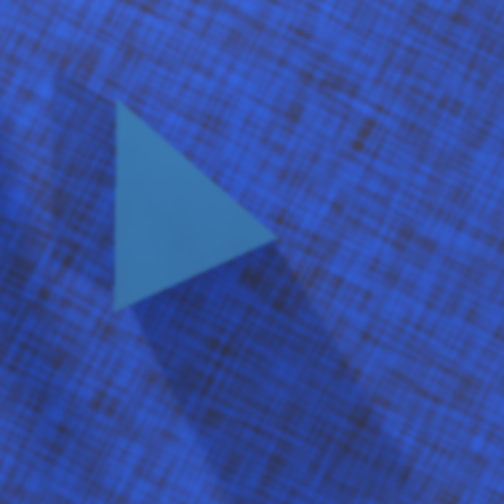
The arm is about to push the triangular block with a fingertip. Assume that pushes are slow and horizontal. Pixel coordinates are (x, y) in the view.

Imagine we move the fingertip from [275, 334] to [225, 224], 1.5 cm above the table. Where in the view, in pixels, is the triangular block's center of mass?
[173, 217]

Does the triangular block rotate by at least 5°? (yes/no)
yes
